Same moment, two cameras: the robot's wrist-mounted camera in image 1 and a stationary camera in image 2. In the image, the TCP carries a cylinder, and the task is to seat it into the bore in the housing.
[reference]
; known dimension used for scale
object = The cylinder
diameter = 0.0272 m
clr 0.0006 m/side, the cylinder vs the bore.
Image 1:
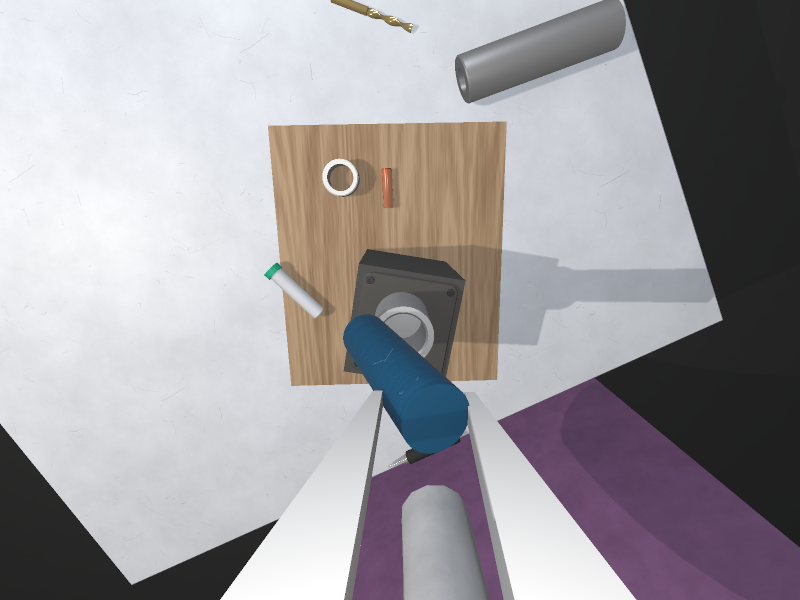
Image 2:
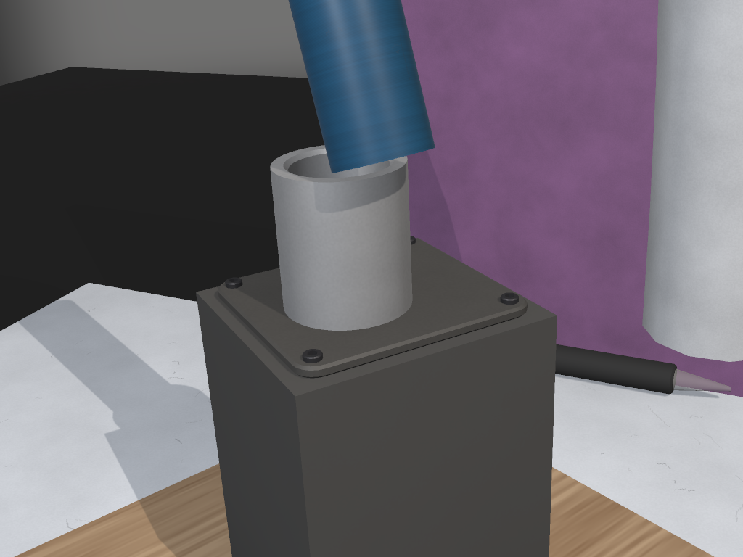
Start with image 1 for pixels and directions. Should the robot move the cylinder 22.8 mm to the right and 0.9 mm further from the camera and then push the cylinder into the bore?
Not yet. Swing the cylinder's rear end 18° to the left, pivoting on its tip. Then make that move, and guide it straight in.
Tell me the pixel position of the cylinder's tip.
(365, 336)
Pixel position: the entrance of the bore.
(403, 336)
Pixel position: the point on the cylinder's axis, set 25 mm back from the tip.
(377, 350)
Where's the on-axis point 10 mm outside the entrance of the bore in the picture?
(403, 341)
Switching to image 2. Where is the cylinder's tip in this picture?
(383, 160)
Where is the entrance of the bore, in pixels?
(338, 161)
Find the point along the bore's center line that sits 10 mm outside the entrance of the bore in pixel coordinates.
(336, 126)
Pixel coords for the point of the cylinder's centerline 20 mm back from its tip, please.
(364, 82)
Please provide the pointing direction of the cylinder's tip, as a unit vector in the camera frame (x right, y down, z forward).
[0.24, 0.96, 0.14]
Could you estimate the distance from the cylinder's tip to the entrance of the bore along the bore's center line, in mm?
5.3
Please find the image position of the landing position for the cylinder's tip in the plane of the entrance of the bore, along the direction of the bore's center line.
(384, 180)
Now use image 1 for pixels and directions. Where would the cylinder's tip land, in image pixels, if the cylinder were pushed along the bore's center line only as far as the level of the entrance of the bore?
(366, 333)
